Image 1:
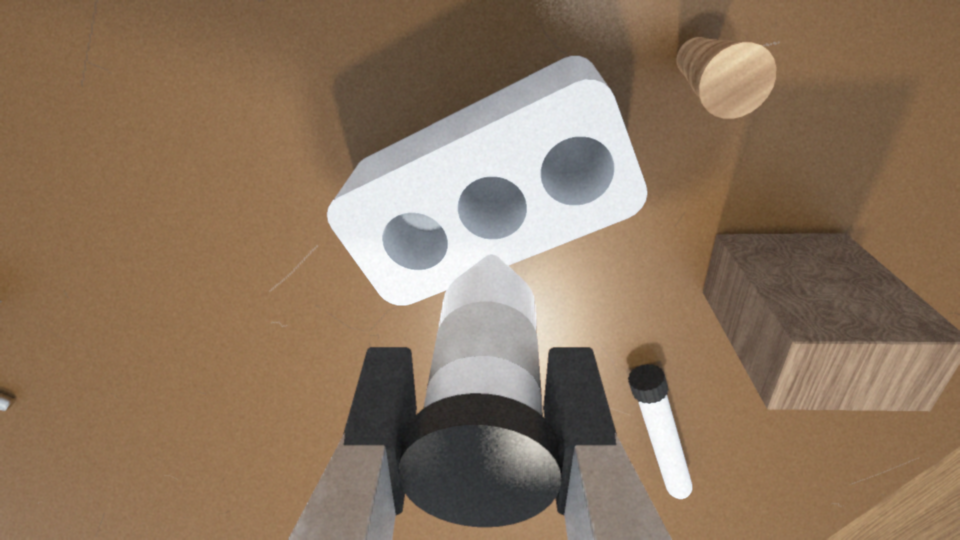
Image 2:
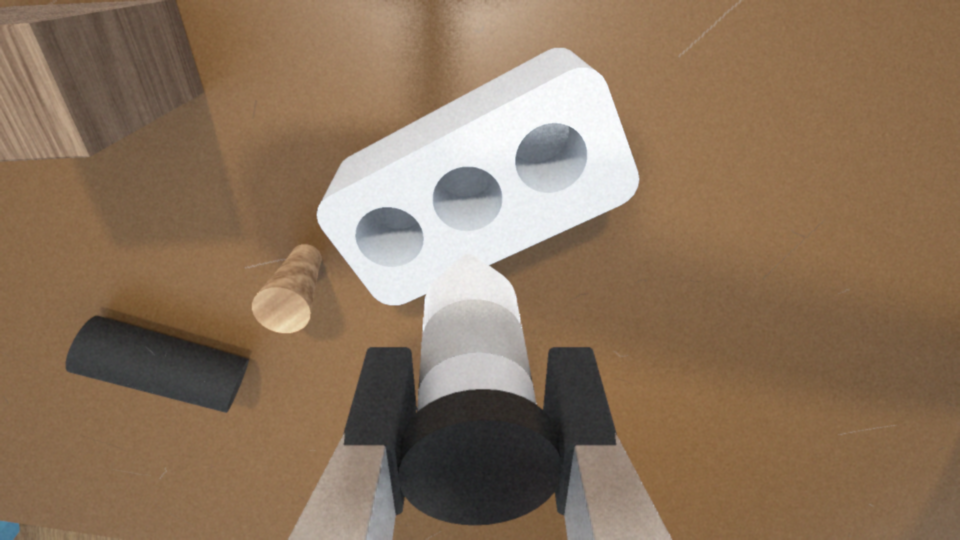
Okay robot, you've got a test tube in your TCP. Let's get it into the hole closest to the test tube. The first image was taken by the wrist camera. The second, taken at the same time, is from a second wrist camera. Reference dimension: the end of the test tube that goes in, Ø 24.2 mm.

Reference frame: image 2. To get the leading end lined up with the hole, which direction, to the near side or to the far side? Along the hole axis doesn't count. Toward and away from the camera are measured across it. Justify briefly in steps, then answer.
Image 2: leading end at [468, 262], hole at [467, 199]
Image 1: leading end at [491, 262], hole at [492, 209]
Let g be the gap along the axis, d the offset away from image 2's camera, and s the offset to the right in image 2
s ≈ -1.1 mm
In image 2 it looks 18.5 mm out along the axis: 0.41 g + 0.91 d + 0.01 s = 18.5
In image 1 it looks 15.9 mm out along the axis: 0.43 g - 0.9 d + 0.09 s = 15.9
Solving: g = 41.1 mm, d = 1.8 mm
Answer: near side
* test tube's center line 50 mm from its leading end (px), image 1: [484, 383]
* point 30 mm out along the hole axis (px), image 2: [470, 238]
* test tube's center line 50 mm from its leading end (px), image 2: [475, 380]
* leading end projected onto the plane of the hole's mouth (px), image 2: [464, 205]
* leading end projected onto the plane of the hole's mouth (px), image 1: [495, 204]
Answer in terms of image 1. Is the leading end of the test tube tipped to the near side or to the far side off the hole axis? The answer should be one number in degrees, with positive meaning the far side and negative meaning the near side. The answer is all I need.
0
